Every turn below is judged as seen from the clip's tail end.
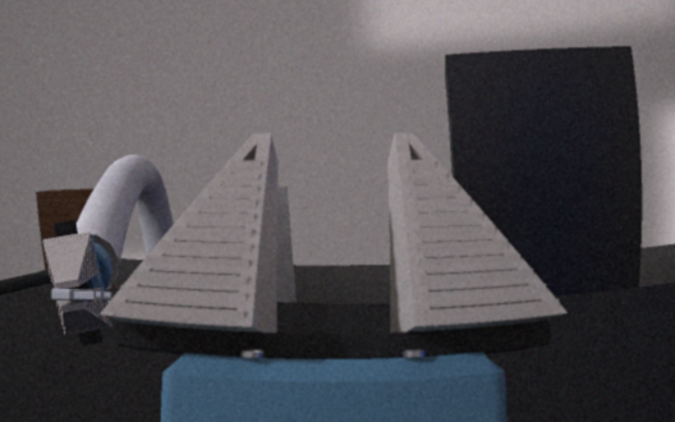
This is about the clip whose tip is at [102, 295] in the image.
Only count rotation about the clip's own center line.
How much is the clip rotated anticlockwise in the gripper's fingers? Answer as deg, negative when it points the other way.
16

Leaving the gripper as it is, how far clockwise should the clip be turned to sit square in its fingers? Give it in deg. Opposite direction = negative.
16
